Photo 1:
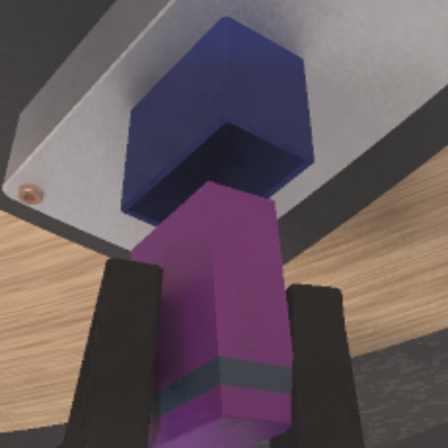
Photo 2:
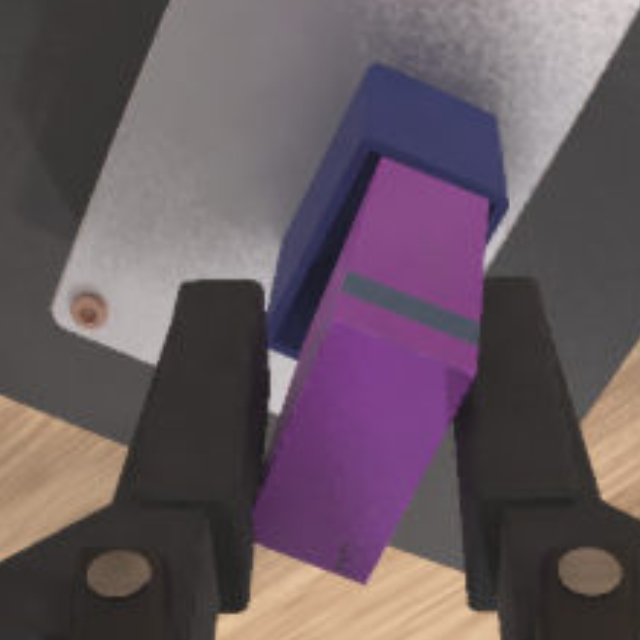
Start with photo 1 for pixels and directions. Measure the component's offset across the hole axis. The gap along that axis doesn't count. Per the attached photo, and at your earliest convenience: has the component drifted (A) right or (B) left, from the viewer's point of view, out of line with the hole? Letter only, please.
B

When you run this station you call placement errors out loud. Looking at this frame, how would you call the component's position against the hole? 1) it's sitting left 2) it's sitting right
1

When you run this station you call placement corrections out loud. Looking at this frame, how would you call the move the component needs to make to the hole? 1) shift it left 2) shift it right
2

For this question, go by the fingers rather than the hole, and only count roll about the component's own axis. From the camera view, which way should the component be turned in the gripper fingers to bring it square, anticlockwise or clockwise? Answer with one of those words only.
anticlockwise

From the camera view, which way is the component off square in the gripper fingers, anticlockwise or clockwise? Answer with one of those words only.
clockwise

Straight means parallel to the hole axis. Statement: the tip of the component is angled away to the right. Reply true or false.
false

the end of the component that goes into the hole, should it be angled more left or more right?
right

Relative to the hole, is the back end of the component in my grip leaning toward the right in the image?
Yes

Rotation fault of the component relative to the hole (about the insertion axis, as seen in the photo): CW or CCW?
CCW

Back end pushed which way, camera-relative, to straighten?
Toward the camera.

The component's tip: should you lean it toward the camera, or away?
away

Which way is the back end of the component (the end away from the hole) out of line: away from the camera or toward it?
Away from the camera

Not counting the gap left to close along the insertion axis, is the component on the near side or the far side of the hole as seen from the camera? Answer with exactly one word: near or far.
far

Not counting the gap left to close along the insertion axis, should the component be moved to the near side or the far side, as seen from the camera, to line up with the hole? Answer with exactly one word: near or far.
near
